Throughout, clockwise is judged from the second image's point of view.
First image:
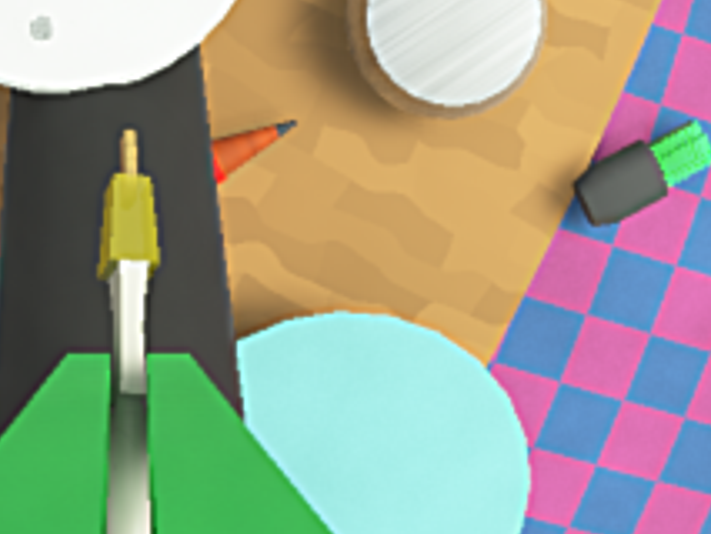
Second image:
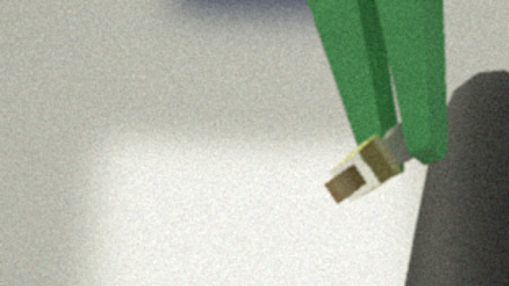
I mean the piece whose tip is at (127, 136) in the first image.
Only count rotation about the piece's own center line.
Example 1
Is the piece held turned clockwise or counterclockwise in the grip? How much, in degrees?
Counterclockwise, 12°

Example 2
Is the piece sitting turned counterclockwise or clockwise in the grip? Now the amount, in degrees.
Counterclockwise, 12°
